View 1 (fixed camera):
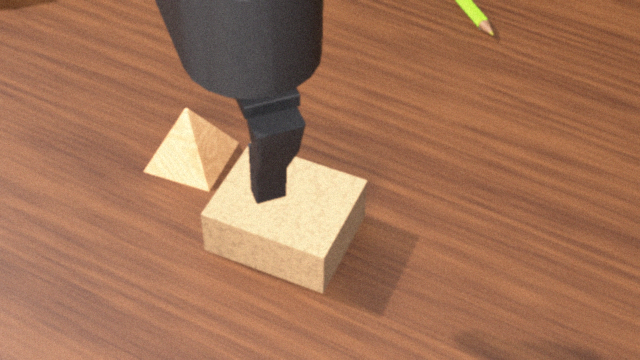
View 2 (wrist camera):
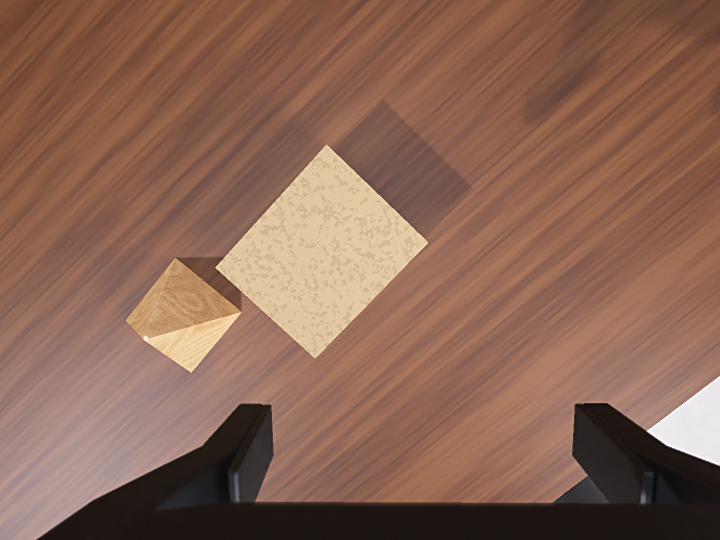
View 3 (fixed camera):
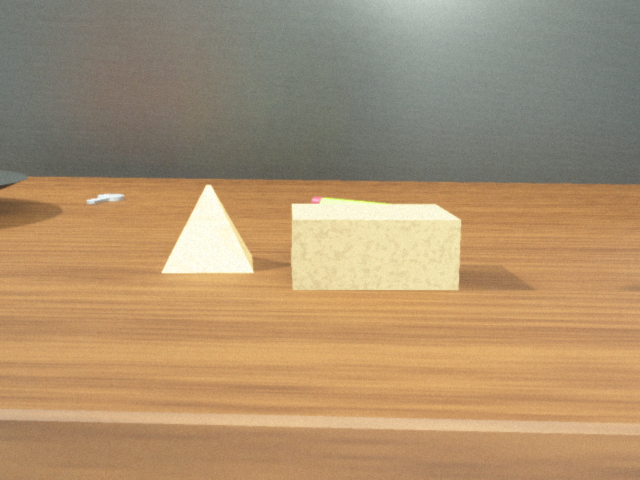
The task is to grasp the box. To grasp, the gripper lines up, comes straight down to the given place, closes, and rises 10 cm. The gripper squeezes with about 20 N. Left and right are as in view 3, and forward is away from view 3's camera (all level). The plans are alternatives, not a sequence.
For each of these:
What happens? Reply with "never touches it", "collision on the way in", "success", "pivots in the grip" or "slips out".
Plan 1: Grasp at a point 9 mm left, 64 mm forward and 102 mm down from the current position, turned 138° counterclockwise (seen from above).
collision on the way in
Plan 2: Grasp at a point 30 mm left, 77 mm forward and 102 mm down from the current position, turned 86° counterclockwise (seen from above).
slips out
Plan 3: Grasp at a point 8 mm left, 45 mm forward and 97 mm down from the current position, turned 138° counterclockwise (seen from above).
success
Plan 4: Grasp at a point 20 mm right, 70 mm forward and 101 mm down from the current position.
slips out
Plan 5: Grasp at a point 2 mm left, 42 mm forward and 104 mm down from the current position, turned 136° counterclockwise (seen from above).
success
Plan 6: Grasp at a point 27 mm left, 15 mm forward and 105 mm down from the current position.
slips out
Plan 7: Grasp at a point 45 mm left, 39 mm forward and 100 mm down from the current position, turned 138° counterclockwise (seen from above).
never touches it
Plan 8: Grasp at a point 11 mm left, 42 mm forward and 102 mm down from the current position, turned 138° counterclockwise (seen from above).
success
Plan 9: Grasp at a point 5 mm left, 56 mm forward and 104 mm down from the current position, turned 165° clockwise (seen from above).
collision on the way in
